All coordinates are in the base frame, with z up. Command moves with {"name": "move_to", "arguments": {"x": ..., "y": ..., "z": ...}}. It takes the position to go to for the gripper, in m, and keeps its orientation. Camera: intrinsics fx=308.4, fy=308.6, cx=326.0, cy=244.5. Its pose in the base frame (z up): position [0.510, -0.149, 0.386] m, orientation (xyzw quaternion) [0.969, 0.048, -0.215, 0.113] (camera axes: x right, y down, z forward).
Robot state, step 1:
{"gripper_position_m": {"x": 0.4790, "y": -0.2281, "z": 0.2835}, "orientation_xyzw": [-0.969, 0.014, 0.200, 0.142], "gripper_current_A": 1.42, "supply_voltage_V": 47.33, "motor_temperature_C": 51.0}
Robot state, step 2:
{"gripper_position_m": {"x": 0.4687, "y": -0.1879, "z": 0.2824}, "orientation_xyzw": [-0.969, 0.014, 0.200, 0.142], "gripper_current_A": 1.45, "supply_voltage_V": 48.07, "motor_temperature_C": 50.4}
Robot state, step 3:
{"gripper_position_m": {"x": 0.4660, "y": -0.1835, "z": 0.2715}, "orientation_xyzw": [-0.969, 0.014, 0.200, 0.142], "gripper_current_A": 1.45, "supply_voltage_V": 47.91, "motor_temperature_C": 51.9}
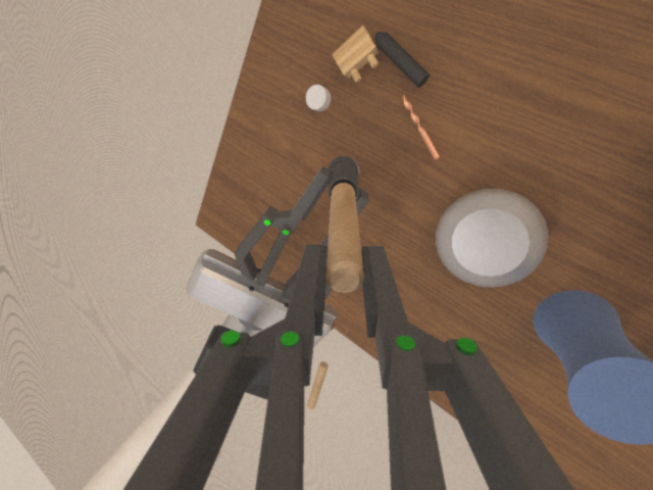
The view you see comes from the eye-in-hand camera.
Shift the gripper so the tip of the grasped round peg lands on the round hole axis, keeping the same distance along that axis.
{"name": "move_to", "arguments": {"x": 0.4660, "y": -0.1868, "z": 0.2705}}

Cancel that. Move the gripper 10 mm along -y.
{"name": "move_to", "arguments": {"x": 0.4660, "y": -0.1935, "z": 0.2715}}

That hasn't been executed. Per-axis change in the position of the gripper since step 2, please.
{"x": -0.0027, "y": 0.0044, "z": -0.0109}
